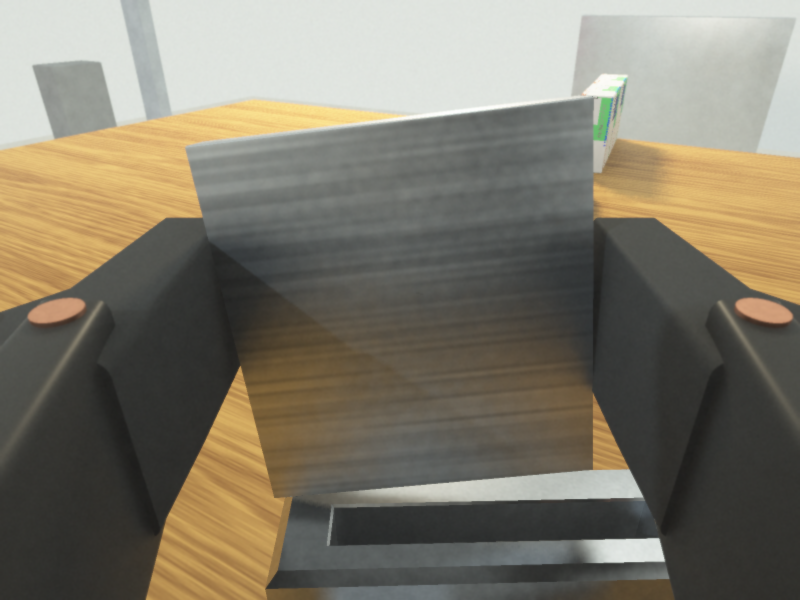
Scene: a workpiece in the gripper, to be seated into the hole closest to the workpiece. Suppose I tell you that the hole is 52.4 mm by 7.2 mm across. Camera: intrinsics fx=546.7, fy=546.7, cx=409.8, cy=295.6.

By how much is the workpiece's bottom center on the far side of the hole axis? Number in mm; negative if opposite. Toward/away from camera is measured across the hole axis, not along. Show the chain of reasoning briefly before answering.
Bottom at (430, 472), hole at (494, 520)
Gap along the axis ≈ 5.0 mm
Pushed straight in, it lands at (430, 493)
Its miss has a component of 20.0 px away from the camera
Scale that way ≈ 4.89 px/mm
Offset = 20.0 / 4.89 = 4.1 mm
Answer: 4.1
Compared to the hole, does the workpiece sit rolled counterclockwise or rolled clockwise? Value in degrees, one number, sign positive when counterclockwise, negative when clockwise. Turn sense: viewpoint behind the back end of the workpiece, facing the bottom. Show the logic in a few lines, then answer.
Across its bottom, its midline runs from (278, 486) to (587, 458)
Matched to the hole, that would run from (278, 488) to (585, 455)
So it's rolled about 2° clockwise
Answer: -2
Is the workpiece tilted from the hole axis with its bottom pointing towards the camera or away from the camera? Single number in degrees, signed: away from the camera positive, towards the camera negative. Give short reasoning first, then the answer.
If it were straight, the workpiece would be seen about 44° from end-on
It's seen about 51° from end-on
Its back end leans 51 - 44 = 7° away from the camera, so its bottom points towards the camera
Answer: -7
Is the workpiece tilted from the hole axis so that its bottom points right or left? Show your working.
Bottom at (430, 472)
50 mm back along its center line: (392, 168)
If it were straight, that would be at (438, 176)
The difference has a component of 51.4 px left
At about 7.76 px/mm, that's 51.4 / 7.76 = 6.6 mm
Its back end leans asin(6.6 / 50) = 8° that way, so its bottom points right
Answer: Right
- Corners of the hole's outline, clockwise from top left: (333, 506), (645, 499), (664, 536), (329, 543)
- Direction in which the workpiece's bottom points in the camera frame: [0.12, 0.93, 0.35]
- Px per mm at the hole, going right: 6.3
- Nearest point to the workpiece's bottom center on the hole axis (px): (496, 499)
